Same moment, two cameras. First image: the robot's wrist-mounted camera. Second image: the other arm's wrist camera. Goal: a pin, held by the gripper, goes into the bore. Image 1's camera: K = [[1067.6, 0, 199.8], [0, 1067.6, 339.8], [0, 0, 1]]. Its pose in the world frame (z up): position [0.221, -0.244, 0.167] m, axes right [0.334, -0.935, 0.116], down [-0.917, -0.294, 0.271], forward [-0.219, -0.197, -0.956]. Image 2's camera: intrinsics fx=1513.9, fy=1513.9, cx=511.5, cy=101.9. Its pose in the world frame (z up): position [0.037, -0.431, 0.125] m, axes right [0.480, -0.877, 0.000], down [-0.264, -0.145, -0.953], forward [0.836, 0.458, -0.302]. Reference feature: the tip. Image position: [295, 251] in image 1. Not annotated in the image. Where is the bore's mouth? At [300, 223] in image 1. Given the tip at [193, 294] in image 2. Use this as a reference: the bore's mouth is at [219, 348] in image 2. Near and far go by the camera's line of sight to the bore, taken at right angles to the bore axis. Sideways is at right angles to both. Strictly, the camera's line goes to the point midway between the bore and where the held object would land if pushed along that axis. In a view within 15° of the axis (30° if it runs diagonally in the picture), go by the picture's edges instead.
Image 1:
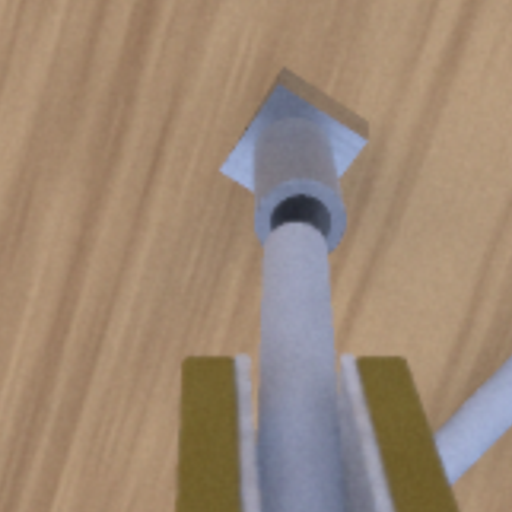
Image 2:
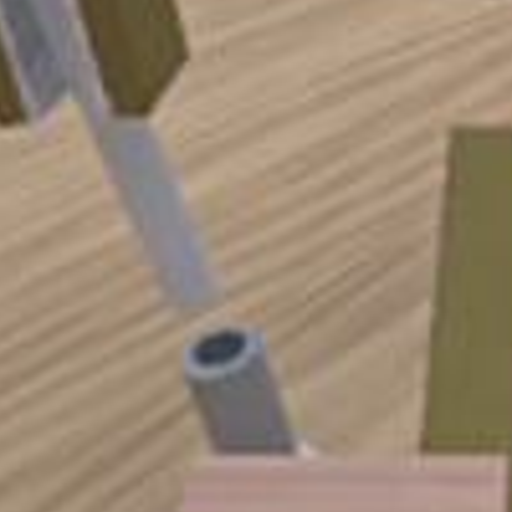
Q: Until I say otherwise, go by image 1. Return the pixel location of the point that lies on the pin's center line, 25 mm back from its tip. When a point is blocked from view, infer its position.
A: [297, 349]

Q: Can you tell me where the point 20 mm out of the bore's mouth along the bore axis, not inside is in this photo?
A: [307, 284]

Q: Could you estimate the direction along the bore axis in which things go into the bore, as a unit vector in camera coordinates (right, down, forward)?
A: [0.04, -0.50, 0.87]

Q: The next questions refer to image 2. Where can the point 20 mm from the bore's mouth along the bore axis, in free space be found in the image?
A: [182, 248]

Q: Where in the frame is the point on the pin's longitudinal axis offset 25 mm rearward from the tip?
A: [138, 167]

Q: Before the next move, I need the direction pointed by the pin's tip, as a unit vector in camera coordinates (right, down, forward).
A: [0.22, 0.82, 0.53]

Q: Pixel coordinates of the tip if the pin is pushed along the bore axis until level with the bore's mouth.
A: [213, 347]

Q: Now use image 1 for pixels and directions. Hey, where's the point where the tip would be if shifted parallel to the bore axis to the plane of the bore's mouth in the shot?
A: [292, 220]

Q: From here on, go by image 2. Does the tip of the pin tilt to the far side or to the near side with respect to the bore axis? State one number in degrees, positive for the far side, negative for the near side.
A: 2

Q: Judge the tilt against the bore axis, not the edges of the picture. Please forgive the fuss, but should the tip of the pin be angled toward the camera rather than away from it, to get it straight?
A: Yes

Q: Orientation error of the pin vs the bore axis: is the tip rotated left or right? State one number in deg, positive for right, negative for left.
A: 3

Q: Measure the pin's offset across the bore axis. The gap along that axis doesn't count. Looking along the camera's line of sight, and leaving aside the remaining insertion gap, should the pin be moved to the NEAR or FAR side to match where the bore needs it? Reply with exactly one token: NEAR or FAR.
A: NEAR

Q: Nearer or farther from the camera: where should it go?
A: nearer

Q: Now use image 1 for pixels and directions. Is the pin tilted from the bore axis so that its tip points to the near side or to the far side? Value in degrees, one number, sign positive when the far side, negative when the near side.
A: -2
